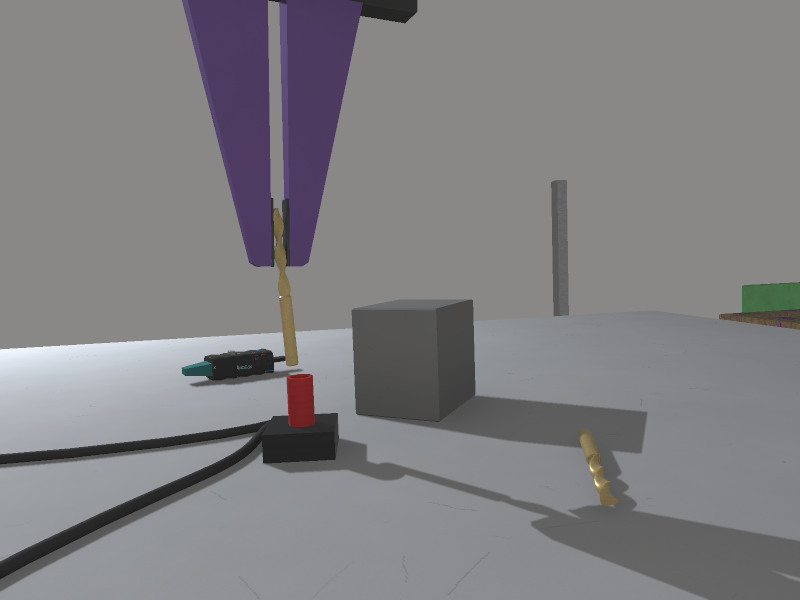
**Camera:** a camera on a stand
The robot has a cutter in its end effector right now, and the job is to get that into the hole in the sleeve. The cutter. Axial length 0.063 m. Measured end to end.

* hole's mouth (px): [299, 376]
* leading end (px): [292, 365]
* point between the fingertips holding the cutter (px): [279, 266]
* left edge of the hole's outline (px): [290, 377]
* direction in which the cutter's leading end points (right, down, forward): [0.09, 0.99, 0.09]
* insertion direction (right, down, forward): [0.04, 1.00, 0.07]
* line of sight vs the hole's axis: 79°
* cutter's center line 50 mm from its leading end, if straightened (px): [286, 240]
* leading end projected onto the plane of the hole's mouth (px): [292, 371]
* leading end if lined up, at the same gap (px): [299, 370]
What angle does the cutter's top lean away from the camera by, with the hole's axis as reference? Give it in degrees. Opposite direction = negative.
-1
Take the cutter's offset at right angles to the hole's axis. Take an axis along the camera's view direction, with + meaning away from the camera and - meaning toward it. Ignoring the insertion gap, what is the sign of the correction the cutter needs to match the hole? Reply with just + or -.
-
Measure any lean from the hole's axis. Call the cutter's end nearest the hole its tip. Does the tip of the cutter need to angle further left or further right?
Further left
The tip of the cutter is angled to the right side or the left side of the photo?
It is angled to the right side.
